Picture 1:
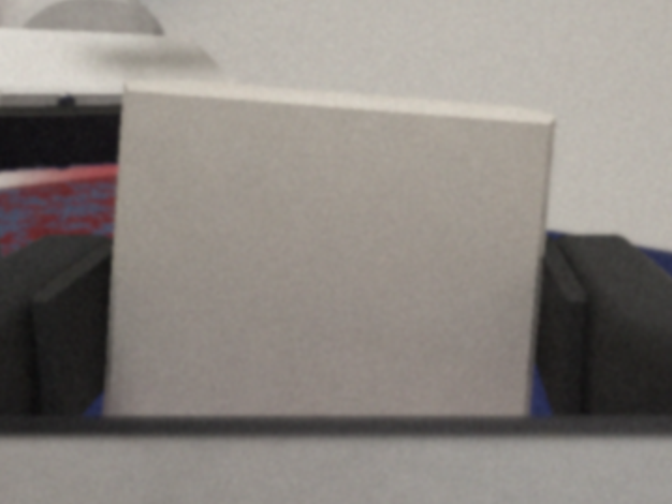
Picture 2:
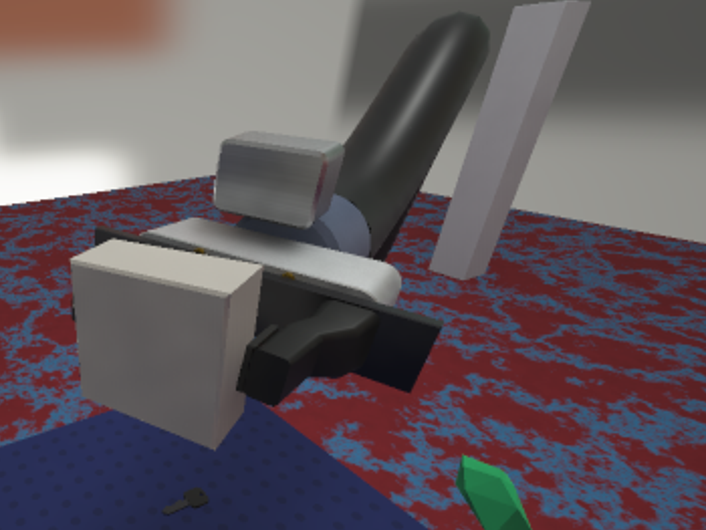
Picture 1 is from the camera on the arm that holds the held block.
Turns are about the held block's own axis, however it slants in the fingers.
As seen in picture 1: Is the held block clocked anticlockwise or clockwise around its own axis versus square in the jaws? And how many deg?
Clockwise, 5°
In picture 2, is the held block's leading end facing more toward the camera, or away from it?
Toward
